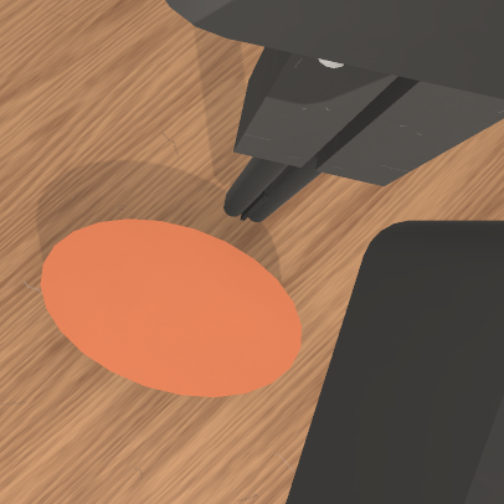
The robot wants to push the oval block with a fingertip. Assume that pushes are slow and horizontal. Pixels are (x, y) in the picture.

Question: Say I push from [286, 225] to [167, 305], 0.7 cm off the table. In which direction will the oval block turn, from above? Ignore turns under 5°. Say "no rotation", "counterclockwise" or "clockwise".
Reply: no rotation
